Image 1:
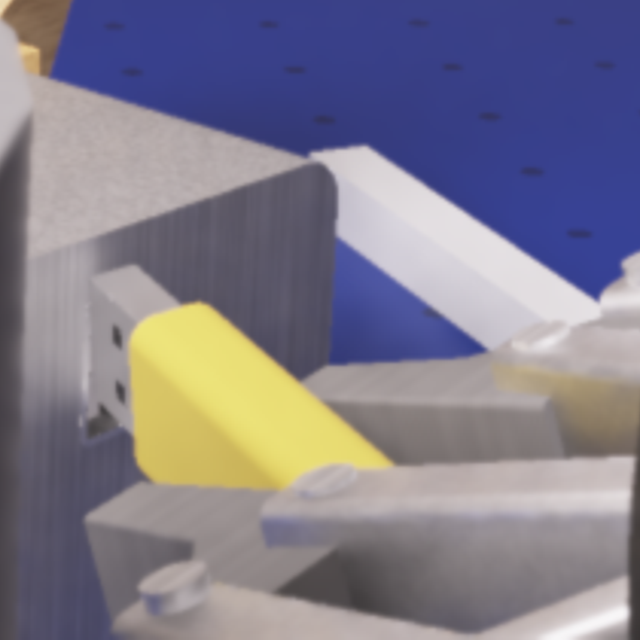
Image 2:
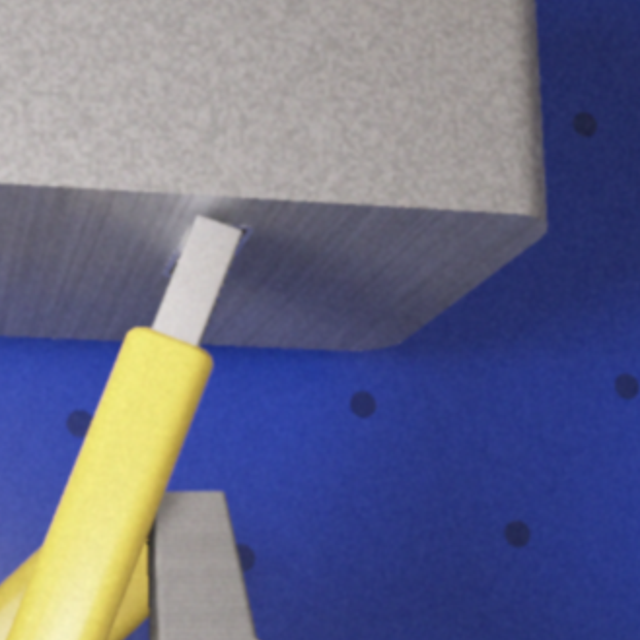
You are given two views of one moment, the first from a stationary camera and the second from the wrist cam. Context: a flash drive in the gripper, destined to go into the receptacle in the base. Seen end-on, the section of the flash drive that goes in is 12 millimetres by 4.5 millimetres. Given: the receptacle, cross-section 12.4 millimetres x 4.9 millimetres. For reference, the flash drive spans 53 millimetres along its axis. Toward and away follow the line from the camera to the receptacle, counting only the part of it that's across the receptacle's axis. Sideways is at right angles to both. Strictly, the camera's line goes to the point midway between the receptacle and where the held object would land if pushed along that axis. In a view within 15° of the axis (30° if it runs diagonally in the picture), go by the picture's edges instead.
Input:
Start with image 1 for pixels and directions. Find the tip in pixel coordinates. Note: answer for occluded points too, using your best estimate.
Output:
(115, 331)
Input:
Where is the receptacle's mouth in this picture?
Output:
(108, 365)
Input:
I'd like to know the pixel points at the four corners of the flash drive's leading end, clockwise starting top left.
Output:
(87, 276), (135, 262), (143, 386), (96, 400)
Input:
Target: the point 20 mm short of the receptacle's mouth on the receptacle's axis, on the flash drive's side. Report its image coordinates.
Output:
(279, 431)
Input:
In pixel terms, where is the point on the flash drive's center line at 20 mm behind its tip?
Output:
(216, 426)
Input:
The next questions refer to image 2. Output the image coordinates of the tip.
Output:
(212, 247)
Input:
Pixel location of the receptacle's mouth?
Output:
(206, 252)
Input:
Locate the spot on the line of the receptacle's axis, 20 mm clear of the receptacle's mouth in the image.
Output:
(208, 451)
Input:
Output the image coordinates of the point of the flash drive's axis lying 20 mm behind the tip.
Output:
(137, 438)
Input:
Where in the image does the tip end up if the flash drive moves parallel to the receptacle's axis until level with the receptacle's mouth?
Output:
(212, 238)
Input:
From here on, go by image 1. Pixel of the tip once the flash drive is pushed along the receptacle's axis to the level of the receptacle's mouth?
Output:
(108, 328)
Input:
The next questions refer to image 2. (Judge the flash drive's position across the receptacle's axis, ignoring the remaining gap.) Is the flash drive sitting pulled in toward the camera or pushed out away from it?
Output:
Pulled in toward the camera, 3.5 mm.
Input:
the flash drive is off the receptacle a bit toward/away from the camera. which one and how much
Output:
toward, 3.5 mm
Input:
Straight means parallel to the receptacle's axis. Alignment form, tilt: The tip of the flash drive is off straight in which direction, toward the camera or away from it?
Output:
The tip is off straight by 3° away from the camera.
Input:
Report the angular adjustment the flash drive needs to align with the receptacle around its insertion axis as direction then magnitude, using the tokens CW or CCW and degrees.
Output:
CW 8
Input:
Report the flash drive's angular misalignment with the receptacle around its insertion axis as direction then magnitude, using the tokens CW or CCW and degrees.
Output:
CCW 8
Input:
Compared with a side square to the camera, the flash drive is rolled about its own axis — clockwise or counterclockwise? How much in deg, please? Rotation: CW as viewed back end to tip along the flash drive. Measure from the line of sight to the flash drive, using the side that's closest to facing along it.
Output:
Counterclockwise, 2°
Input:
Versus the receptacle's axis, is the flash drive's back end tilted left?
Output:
Yes
